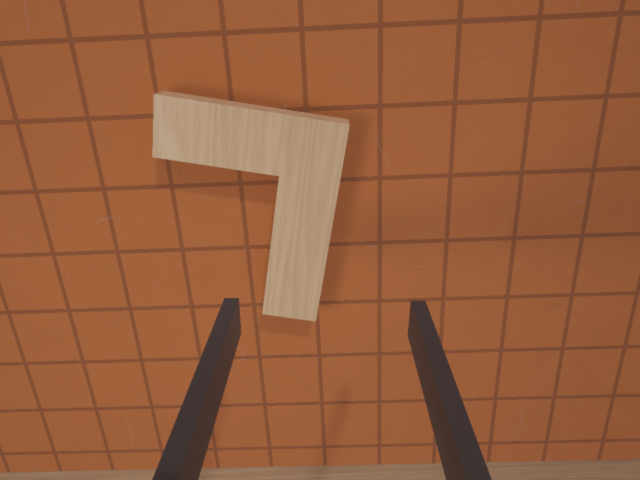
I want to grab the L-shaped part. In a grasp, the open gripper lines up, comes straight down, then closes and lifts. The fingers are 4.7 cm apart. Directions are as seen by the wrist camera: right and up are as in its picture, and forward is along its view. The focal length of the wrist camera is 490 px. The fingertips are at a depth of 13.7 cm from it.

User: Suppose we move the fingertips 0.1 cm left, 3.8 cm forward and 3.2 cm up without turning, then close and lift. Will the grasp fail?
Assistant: No.

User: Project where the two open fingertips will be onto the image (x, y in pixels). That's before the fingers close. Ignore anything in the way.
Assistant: (254, 209) and (385, 211)

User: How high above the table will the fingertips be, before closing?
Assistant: 0.4 cm

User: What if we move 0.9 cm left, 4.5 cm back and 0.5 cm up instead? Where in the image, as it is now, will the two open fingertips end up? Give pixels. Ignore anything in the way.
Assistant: (156, 323) and (406, 327)

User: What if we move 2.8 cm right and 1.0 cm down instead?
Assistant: (339, 350) and (507, 353)
